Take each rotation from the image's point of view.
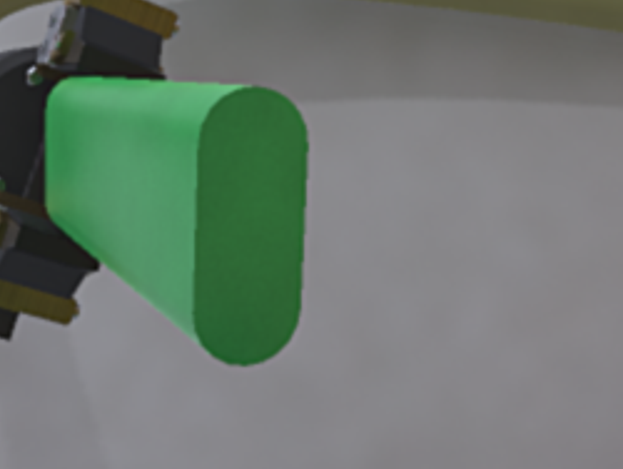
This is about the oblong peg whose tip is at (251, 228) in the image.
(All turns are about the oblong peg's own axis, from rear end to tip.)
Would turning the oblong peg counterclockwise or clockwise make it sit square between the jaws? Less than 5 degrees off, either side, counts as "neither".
clockwise

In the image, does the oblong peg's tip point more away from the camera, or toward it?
toward

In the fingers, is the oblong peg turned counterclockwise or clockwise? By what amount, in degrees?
counterclockwise, 19 degrees
